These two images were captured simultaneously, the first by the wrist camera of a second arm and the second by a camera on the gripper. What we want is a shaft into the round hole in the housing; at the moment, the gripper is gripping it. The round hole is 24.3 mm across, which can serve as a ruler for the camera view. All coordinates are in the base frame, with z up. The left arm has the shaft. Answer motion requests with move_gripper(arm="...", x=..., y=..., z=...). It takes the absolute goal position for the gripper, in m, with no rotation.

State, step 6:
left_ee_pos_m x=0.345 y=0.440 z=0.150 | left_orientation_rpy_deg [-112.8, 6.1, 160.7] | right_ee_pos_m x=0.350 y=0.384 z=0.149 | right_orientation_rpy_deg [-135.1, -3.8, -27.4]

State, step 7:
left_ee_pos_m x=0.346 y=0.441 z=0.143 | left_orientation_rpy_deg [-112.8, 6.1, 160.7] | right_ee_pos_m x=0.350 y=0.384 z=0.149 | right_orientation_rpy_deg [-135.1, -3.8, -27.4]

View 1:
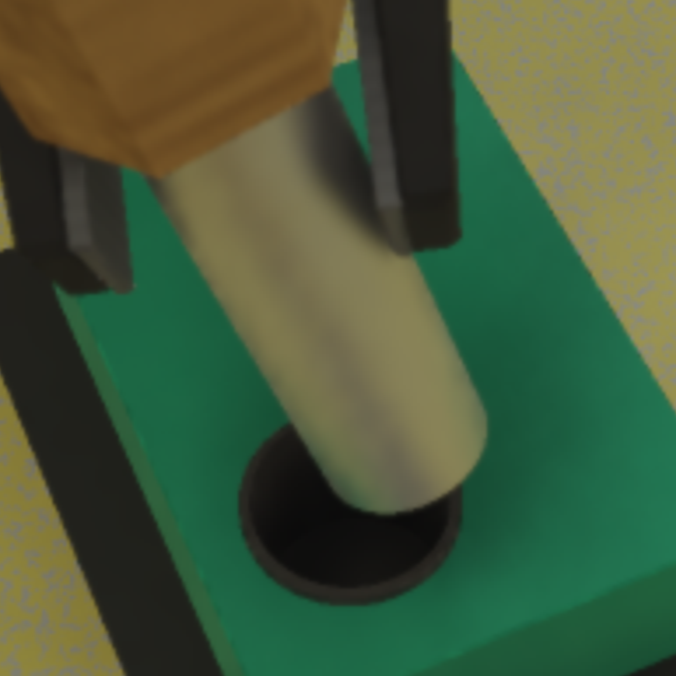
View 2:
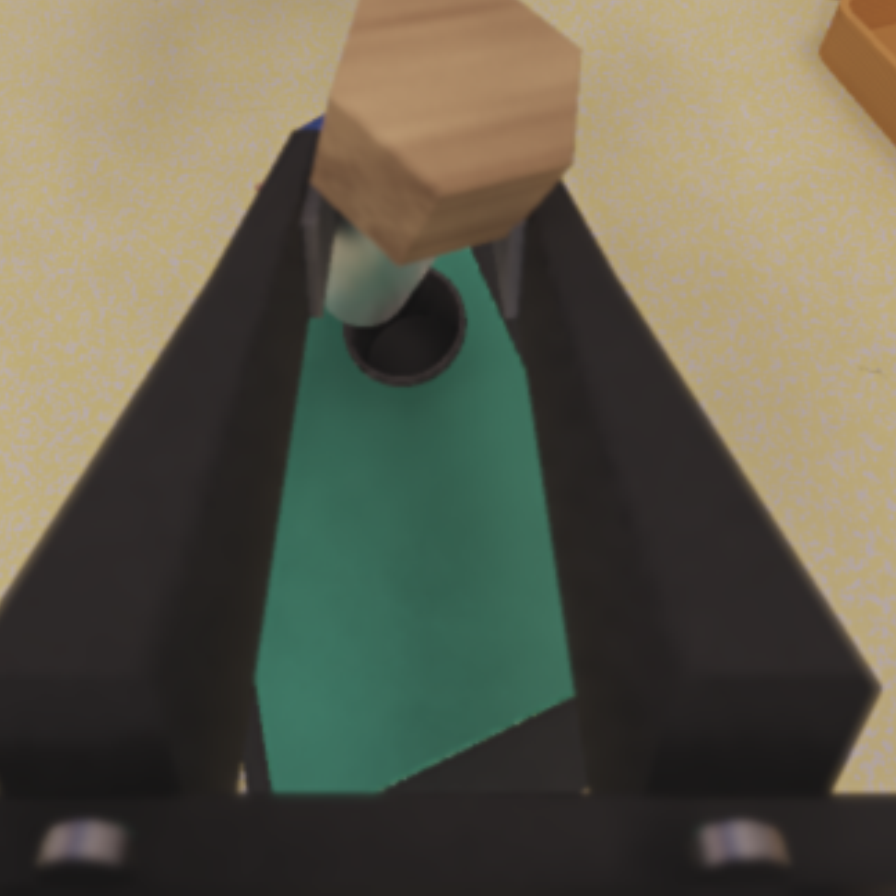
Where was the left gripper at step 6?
x=0.345 y=0.440 z=0.150
